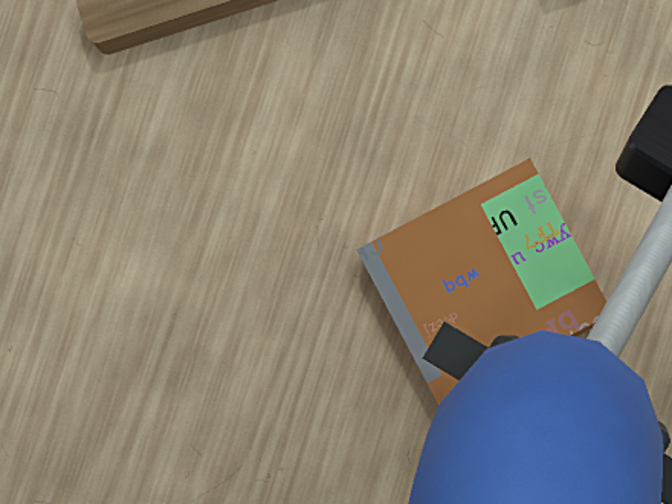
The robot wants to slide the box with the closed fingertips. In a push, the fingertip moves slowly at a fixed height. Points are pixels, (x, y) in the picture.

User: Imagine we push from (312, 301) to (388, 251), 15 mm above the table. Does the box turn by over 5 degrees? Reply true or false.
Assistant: true
